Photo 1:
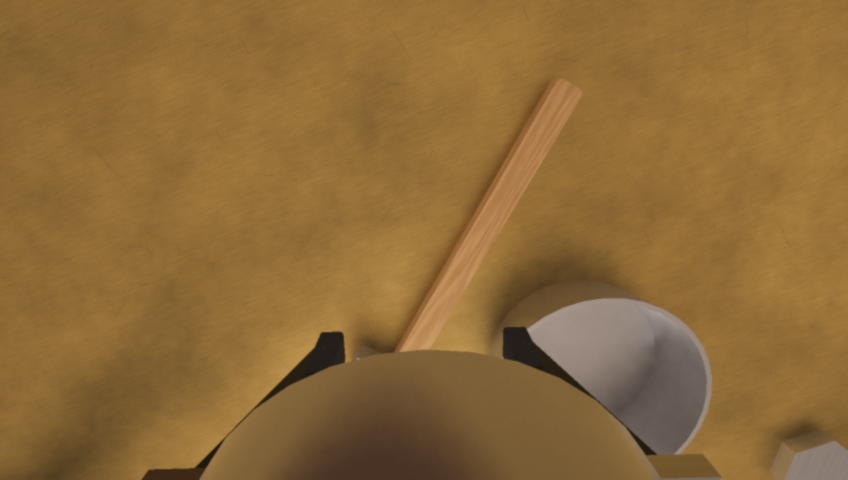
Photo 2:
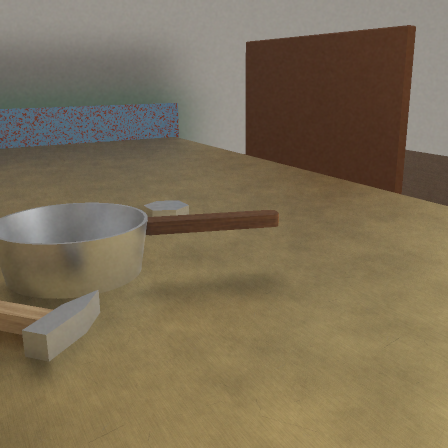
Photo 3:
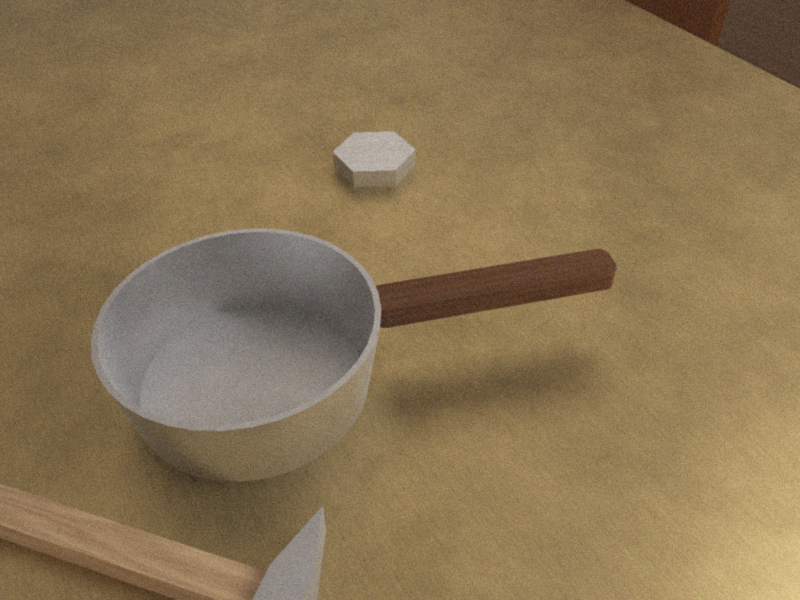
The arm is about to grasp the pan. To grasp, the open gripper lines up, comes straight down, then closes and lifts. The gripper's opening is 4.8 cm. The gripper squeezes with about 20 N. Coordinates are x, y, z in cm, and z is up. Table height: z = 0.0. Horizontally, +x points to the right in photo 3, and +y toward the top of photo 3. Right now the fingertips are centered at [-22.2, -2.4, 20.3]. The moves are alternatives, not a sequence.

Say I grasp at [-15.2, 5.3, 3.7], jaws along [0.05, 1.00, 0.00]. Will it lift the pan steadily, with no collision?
No

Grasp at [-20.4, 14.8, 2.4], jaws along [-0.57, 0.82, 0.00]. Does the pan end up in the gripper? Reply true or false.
false

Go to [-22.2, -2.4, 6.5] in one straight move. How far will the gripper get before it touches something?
All the way
